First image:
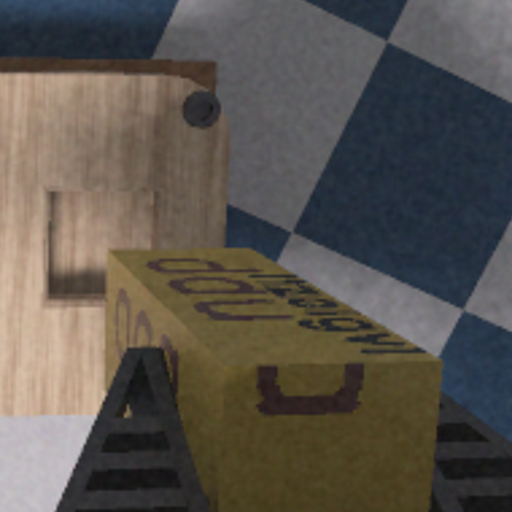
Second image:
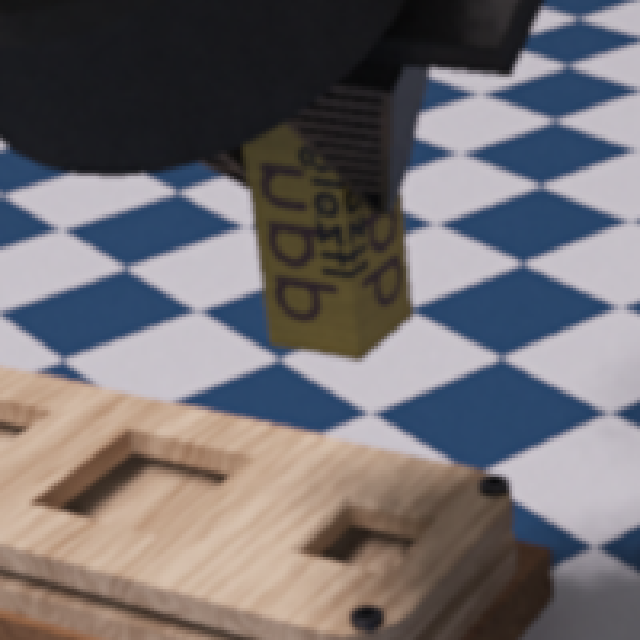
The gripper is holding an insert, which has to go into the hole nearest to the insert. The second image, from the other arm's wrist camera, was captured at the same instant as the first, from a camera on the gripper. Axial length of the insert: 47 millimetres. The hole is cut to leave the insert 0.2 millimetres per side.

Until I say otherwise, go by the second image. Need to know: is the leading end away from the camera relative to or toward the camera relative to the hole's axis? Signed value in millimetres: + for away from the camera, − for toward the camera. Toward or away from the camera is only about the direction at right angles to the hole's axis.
-1.0
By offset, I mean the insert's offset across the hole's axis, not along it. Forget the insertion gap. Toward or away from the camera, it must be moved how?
Away from the camera
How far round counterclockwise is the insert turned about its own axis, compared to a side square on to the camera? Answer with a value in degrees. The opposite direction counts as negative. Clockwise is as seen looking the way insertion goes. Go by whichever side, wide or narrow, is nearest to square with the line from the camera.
-34.3
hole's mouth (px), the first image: [104, 247]
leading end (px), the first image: [175, 318]
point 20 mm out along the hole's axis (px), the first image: [131, 274]
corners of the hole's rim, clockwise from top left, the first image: [50, 192], [162, 192], [156, 301], [47, 302]
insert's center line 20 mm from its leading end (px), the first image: [224, 366]
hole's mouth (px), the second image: [365, 533]
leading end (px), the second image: [342, 330]
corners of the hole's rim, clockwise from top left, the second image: [295, 548], [349, 499], [433, 518], [382, 570]
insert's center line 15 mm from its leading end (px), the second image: [333, 252]
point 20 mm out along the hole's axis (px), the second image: [354, 440]
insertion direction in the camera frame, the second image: [0.06, 0.87, 0.48]
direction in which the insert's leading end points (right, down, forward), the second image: [0.06, 0.87, 0.48]
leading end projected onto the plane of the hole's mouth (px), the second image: [366, 536]
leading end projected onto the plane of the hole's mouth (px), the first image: [108, 252]
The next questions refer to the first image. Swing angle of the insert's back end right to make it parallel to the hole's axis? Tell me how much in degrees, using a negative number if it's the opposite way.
0.0
